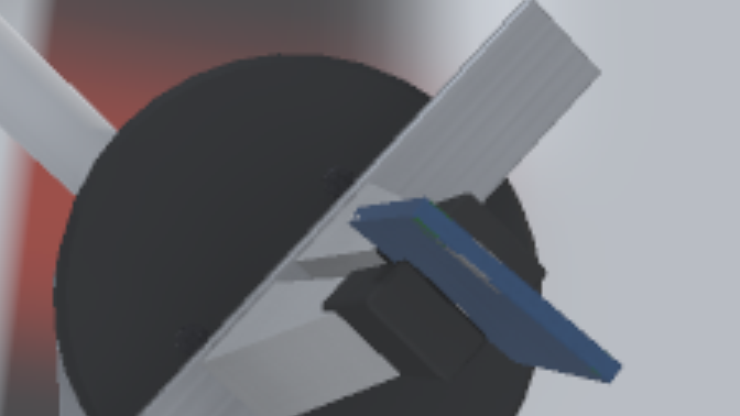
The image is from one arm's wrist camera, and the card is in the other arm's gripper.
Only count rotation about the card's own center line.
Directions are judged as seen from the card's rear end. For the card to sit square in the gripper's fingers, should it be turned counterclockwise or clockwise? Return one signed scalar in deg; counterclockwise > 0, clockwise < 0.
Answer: 5.1
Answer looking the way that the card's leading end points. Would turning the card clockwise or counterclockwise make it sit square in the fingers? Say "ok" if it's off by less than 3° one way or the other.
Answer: Counterclockwise
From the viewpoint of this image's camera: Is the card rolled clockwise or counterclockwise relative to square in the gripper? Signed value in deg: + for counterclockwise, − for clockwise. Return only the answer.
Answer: 5.1
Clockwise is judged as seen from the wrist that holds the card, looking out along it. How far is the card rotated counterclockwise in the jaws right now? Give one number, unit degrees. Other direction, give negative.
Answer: -5.1
